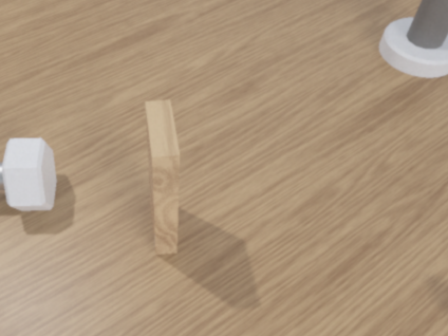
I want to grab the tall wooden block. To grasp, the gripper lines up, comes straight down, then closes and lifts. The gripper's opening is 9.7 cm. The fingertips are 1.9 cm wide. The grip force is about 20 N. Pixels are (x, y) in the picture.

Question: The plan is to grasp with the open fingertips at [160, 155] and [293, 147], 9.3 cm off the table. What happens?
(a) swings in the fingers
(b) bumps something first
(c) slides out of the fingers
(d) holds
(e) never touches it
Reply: b
